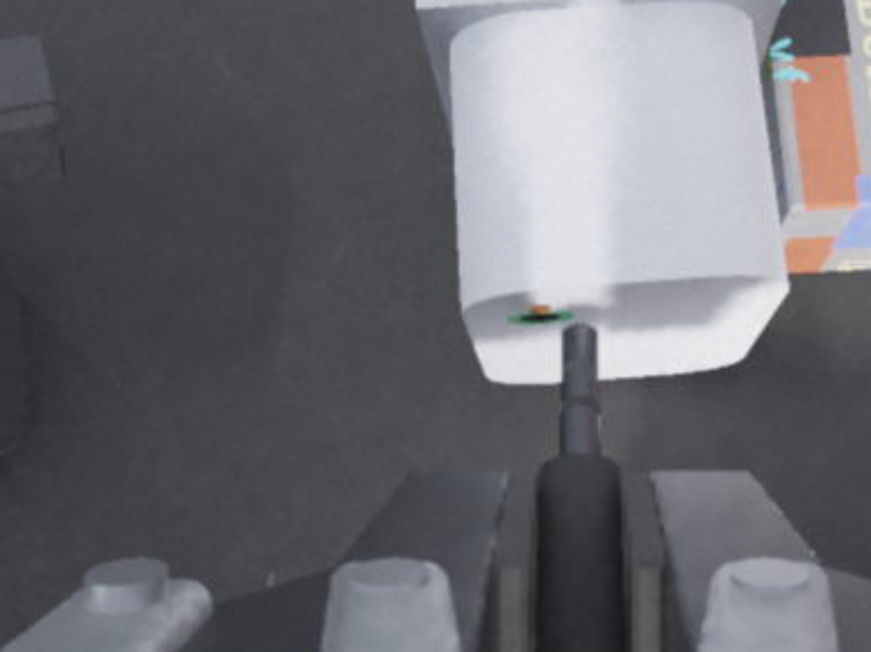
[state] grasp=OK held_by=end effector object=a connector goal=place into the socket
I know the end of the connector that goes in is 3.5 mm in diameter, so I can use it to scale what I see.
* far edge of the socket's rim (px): (541, 321)
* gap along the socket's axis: 2.5 mm
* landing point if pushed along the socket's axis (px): (577, 303)

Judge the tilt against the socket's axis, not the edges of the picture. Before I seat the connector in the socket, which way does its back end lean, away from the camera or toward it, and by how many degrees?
Toward the camera, by 20 degrees.

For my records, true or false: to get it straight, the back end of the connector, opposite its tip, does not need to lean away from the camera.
False
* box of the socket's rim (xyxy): [518, 312, 562, 322]
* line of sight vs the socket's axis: 78°

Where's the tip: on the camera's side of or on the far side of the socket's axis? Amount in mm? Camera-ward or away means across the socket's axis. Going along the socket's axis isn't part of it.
camera's side, 5.0 mm

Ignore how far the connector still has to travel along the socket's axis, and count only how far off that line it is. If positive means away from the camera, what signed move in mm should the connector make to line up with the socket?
+5.0 mm
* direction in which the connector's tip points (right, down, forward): [0.00, -0.75, 0.66]
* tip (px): (579, 329)
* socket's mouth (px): (540, 317)
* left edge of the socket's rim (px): (518, 319)

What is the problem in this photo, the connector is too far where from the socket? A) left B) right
B

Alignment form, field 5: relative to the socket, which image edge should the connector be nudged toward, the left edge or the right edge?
Left edge
